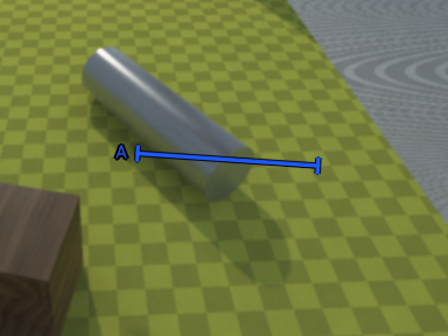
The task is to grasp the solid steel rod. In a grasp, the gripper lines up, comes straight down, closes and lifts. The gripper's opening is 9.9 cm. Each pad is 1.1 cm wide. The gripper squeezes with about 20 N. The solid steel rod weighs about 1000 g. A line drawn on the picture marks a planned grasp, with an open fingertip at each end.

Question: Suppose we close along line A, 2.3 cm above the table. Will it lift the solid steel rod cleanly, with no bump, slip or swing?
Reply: No.
